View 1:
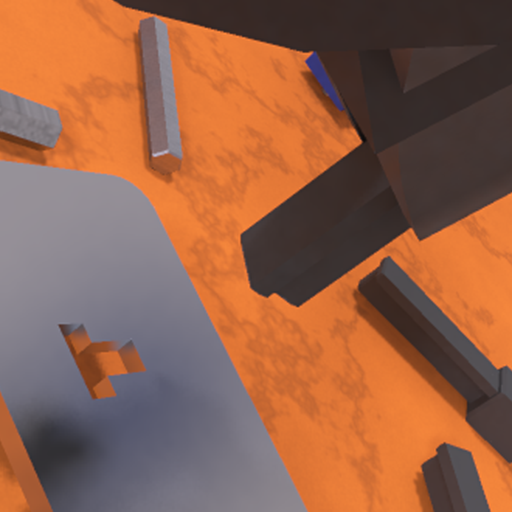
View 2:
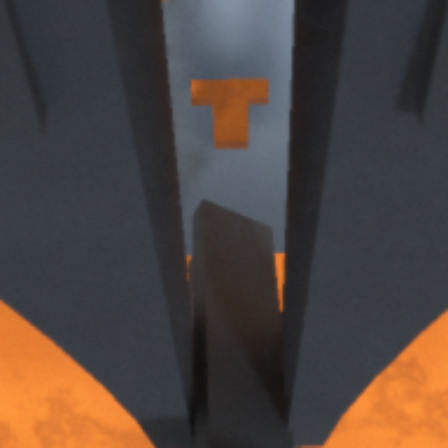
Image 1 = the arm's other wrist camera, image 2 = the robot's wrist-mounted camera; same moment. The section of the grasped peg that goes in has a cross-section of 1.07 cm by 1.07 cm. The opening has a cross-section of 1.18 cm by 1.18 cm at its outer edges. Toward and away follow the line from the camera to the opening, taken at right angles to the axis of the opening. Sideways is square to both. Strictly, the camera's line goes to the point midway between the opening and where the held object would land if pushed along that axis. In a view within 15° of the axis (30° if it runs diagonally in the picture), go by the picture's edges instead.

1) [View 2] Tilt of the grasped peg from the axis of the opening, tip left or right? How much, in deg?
Left, 1°
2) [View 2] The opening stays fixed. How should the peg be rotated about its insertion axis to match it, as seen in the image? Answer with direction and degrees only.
counterclockwise 30 degrees
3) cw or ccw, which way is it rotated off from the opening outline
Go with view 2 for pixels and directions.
cw
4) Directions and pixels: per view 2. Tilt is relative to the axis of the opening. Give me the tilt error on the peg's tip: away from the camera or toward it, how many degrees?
Toward the camera, 10°
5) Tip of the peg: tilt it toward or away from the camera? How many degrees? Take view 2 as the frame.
Away, 10°
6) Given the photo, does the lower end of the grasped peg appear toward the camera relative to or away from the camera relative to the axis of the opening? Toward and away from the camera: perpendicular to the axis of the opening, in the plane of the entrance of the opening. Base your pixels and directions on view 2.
Away
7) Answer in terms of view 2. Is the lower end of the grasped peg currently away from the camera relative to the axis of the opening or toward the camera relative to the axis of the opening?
Away
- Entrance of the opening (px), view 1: (108, 358)
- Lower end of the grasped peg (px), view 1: (267, 281)
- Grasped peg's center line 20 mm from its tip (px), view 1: (381, 199)
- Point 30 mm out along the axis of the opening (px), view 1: (251, 238)
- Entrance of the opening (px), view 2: (230, 114)
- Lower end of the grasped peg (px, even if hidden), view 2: (219, 237)
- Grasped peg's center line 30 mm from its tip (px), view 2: (225, 390)
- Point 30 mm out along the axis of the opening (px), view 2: (232, 195)
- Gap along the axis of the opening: 23 mm
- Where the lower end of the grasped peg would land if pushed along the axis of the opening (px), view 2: (219, 171)
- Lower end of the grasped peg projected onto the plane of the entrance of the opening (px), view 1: (163, 364)
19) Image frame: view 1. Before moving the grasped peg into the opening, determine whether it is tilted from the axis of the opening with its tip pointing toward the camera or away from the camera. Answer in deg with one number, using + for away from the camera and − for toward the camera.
-9
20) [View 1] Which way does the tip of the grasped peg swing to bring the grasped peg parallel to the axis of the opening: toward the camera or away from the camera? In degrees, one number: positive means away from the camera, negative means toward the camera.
9
